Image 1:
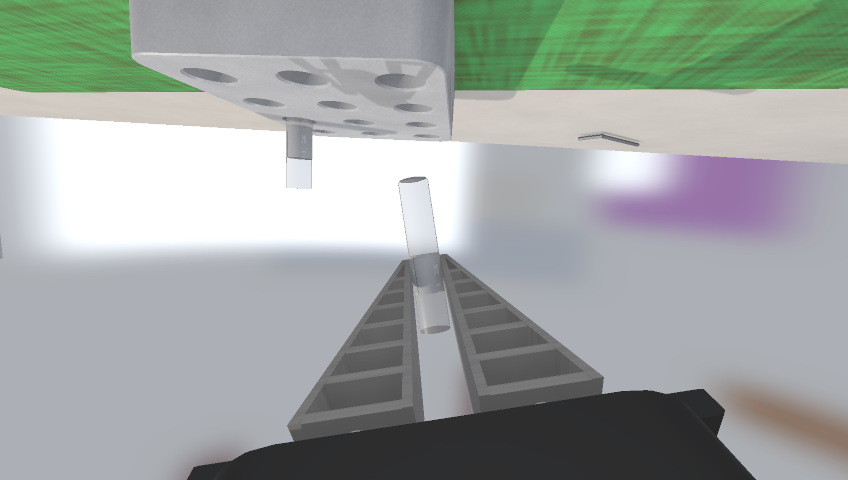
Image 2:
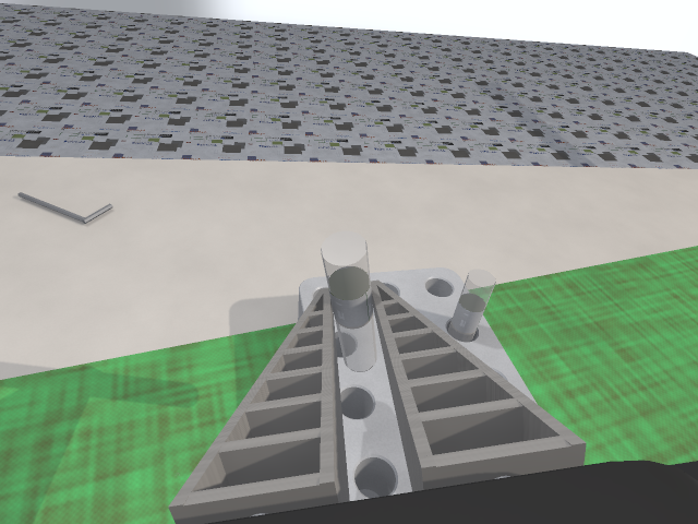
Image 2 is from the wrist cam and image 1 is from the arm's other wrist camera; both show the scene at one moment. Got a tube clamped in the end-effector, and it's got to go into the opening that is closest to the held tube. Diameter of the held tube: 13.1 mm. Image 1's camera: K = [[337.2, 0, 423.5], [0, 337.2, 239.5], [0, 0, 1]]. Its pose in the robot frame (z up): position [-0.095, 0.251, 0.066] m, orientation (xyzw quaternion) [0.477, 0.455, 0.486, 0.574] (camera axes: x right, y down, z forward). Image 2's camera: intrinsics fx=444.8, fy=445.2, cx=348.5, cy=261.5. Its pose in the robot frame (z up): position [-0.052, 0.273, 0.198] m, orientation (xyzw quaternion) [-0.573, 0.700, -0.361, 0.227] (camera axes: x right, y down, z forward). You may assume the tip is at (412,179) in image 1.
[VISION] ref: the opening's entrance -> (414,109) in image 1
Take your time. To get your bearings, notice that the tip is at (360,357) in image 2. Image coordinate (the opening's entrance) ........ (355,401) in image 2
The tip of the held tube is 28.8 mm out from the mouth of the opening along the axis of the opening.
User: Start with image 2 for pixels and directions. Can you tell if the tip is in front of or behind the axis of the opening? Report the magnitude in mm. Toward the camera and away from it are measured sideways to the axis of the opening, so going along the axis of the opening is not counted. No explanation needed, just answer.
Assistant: behind, 1 mm

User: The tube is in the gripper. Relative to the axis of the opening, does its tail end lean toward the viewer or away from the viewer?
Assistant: toward

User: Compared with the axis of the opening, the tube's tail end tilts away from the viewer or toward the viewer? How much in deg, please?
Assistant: toward, 12°

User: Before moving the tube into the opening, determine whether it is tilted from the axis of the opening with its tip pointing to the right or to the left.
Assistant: right

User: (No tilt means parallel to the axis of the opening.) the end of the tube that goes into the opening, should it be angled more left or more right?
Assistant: left
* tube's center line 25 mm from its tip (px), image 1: (421,237)
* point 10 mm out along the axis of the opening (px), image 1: (412,134)
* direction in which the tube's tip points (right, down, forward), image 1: [-0.15, -0.99, 0.02]
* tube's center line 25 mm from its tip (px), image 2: (355,323)
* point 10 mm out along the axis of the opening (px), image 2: (358,387)
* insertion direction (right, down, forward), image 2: [-0.10, 0.77, 0.64]
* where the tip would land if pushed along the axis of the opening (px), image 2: (352,399)
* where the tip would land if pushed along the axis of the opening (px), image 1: (416,110)

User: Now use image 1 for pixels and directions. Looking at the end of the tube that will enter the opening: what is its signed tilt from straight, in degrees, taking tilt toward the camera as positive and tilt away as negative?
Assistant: -9°

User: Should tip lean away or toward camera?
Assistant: toward
